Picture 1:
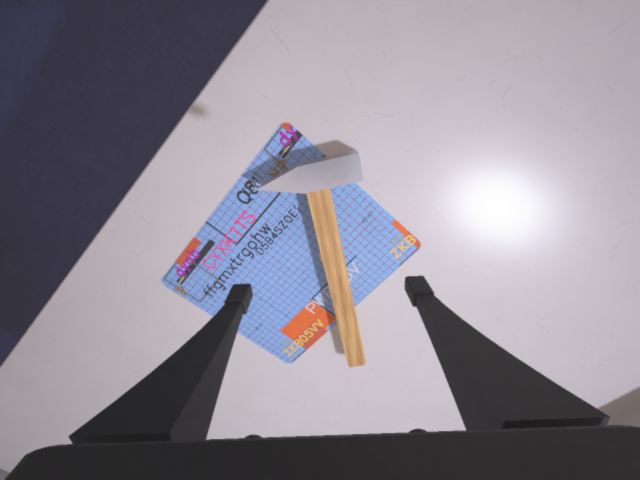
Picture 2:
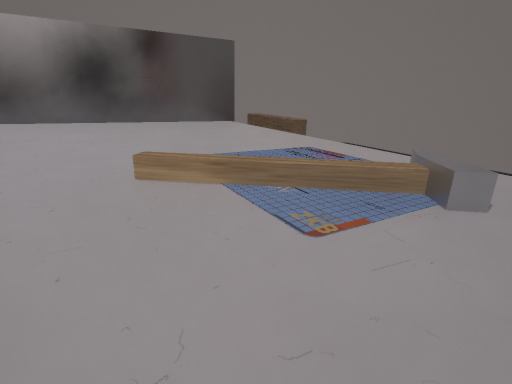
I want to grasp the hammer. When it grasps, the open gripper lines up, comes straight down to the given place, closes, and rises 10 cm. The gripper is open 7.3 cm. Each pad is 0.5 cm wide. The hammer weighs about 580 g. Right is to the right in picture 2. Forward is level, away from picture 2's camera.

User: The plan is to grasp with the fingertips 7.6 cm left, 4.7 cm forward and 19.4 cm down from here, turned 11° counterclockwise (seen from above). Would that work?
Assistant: No
